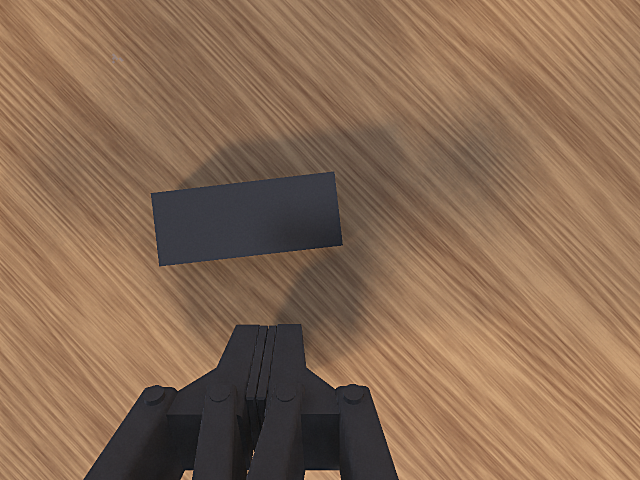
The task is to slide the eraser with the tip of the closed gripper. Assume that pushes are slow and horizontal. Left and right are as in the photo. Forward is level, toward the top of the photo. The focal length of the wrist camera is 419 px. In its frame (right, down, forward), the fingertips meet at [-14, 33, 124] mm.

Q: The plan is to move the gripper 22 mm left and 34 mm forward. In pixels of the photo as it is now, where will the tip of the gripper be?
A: [195, 235]

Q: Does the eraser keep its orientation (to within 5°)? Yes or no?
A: No

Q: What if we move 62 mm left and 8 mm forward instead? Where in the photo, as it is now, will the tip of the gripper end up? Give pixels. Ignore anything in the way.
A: [65, 324]

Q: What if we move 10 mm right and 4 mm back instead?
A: [306, 366]

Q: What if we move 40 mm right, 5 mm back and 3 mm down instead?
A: [404, 366]
